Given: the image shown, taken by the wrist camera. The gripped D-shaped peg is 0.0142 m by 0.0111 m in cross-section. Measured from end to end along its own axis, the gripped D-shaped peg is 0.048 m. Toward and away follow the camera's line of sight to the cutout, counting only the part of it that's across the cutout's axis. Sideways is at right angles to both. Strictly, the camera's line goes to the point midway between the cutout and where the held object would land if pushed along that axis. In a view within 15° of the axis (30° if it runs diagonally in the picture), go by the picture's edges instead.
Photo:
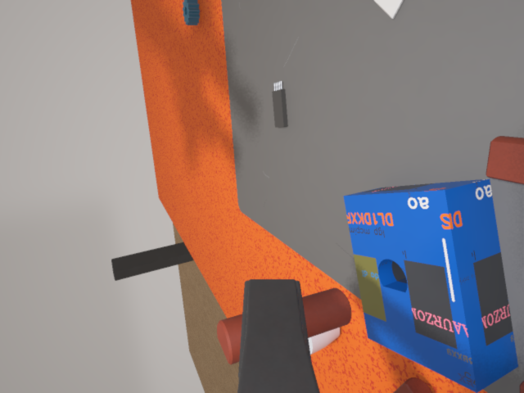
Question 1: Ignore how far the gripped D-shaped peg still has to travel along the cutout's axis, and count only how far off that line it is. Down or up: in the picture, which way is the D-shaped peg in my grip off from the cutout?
down
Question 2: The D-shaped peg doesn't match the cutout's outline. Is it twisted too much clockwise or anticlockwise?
clockwise
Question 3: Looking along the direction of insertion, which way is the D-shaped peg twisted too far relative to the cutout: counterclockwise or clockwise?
clockwise
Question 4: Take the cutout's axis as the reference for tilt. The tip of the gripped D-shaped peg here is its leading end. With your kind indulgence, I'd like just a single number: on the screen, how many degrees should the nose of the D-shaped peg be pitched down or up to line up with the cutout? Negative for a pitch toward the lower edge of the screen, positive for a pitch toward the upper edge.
+3°
